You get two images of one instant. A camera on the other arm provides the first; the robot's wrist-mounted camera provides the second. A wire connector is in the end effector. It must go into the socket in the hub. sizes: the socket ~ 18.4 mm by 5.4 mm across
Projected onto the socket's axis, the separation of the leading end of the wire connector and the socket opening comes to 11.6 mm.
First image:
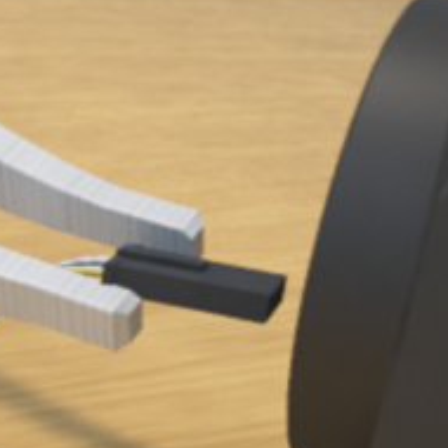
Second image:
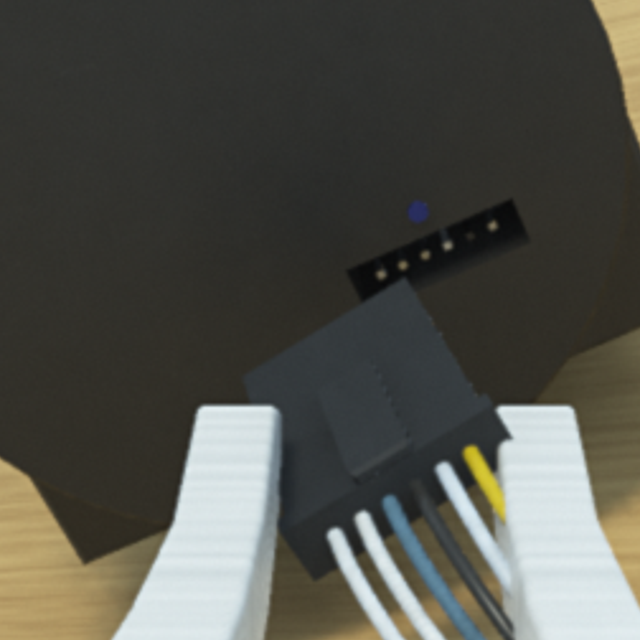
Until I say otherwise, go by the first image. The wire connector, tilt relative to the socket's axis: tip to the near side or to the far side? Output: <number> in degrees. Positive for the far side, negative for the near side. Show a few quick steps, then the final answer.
Tip at [277, 299]
20 mm back along its center line: [162, 276]
If it were straight, that would be at [167, 270]
The difference has a component of 3.8 px to the near side
At about 1.76 px/mm, that's 3.8 / 1.76 = 2.2 mm
Its rear end leans asin(2.2 / 20) = 6° that way, so its tip points to the far side
So: 6
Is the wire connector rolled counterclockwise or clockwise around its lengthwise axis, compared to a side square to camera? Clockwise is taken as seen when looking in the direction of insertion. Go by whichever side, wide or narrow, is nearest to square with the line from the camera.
Clockwise
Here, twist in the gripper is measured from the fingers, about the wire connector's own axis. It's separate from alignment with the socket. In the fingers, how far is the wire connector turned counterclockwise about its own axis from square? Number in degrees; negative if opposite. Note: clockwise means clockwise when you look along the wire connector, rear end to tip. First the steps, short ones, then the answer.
Across its tip, its midline runs from [274, 313] to [280, 284]
Square in the fingers, that would run from [276, 310] to [278, 288]
So it's rolled about 29° counterclockwise
So: 29
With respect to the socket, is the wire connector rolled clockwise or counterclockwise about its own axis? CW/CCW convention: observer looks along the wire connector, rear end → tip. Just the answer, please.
Counterclockwise
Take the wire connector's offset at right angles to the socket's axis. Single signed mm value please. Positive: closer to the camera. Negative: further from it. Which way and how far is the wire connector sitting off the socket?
-10.8
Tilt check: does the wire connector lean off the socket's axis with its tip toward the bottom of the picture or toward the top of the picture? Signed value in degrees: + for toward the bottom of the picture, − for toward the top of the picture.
-4
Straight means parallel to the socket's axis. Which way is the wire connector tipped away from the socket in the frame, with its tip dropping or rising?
rising
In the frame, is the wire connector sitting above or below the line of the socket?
Above
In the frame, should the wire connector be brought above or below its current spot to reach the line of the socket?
Below
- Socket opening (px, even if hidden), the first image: [324, 342]
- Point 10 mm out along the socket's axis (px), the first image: [264, 326]
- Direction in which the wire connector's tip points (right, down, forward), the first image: [0.94, 0.21, -0.28]
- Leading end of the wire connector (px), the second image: [336, 345]
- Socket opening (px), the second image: [438, 256]
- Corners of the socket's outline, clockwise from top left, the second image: [345, 270], [512, 197], [531, 242], [366, 313]
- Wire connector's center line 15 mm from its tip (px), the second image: [368, 417]
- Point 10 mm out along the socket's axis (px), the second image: [451, 297]
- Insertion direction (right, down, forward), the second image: [-0.09, -0.39, 0.92]
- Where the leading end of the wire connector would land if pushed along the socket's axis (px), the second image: [328, 294]
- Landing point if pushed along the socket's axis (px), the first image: [344, 316]
